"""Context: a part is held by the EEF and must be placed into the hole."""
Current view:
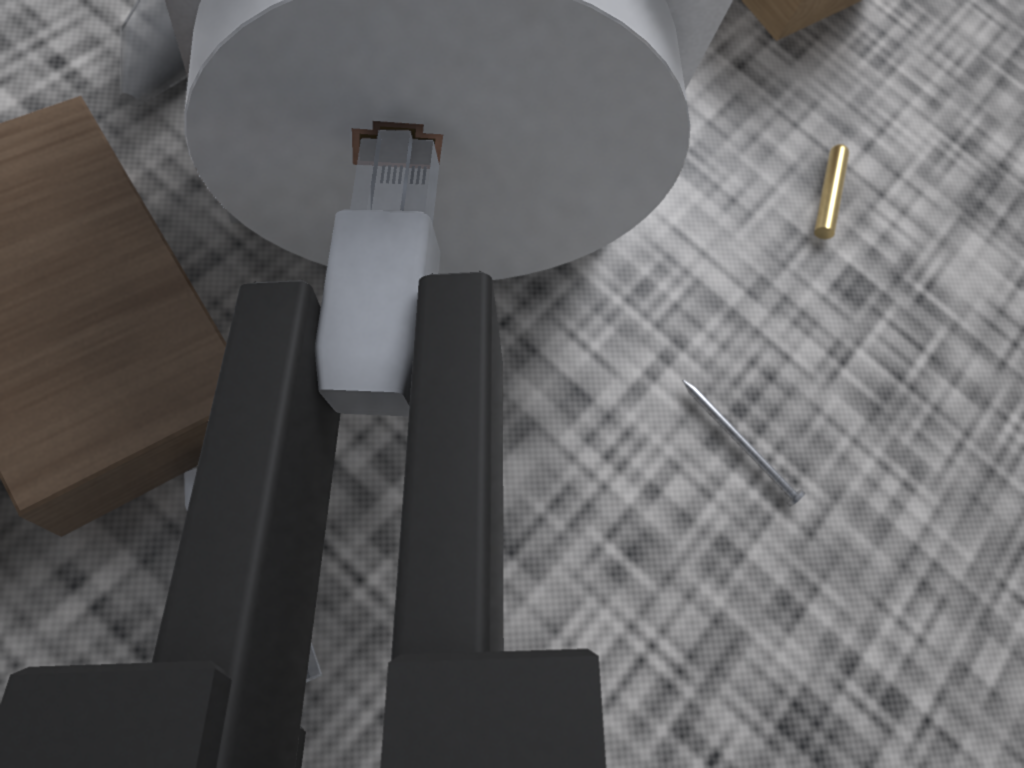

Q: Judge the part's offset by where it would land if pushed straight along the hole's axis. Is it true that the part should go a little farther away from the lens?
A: Yes

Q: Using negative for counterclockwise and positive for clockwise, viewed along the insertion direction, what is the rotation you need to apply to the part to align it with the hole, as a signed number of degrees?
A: +13°

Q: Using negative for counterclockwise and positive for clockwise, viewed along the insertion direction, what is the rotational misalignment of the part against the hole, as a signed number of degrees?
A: -13°

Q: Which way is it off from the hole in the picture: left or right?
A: Right

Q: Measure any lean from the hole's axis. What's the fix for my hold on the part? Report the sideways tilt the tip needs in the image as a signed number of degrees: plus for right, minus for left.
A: -6°
